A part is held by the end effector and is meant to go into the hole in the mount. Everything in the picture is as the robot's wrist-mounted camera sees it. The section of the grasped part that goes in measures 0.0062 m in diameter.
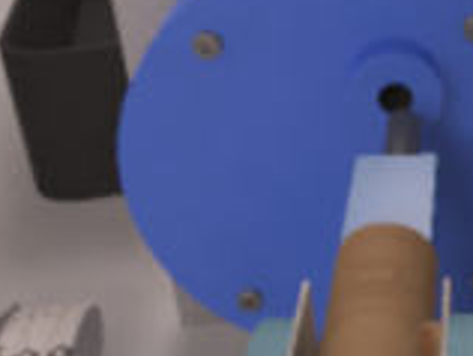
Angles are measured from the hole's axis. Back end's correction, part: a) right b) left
a
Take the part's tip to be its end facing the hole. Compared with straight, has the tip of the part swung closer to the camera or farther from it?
closer
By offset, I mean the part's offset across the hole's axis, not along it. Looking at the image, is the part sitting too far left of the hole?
No
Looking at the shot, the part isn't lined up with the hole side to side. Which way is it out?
Right
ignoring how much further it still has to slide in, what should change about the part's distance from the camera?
make it closer
